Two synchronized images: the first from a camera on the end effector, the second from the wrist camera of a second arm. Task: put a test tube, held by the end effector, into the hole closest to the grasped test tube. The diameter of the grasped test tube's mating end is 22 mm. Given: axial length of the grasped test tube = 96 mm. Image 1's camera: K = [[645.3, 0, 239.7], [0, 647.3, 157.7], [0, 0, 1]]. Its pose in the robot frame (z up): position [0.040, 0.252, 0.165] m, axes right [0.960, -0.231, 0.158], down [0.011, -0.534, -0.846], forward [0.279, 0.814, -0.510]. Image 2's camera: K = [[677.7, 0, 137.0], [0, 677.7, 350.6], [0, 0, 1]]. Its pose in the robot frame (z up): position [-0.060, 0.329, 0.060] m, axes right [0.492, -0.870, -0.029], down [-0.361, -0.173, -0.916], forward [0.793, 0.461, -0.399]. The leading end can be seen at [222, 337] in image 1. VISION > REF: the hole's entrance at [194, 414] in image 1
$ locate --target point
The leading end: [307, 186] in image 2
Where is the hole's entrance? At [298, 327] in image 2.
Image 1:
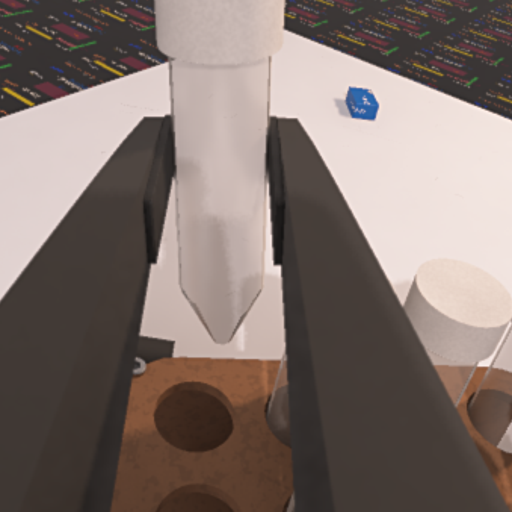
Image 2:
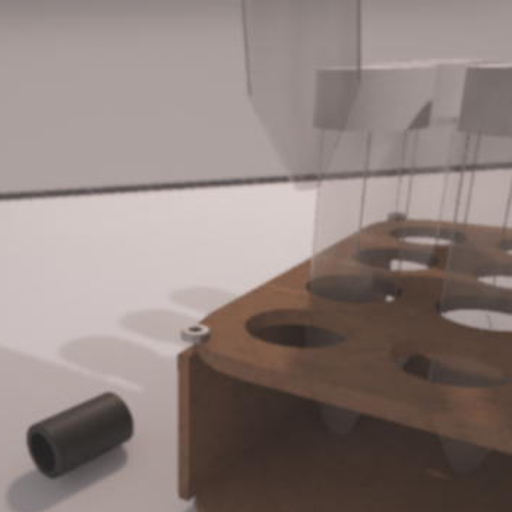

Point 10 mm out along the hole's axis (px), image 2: [301, 284]
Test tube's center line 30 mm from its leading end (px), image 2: [301, 34]
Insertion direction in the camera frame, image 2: [0.03, 0.92, 0.40]
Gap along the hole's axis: 3.1 cm
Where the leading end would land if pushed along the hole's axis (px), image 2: [298, 320]
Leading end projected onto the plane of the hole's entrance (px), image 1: [207, 410]
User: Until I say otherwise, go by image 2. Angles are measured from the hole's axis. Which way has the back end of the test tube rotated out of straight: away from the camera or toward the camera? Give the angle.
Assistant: Toward the camera, 6°
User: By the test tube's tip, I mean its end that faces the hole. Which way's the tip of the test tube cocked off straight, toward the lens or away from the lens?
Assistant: Away
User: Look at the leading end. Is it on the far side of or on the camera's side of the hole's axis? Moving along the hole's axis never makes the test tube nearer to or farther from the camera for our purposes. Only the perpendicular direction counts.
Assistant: Far side
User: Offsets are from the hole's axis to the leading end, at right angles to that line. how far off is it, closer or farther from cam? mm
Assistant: farther, 4 mm
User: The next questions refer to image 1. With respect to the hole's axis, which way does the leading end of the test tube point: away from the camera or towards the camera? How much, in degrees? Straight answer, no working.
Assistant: Towards, 1°
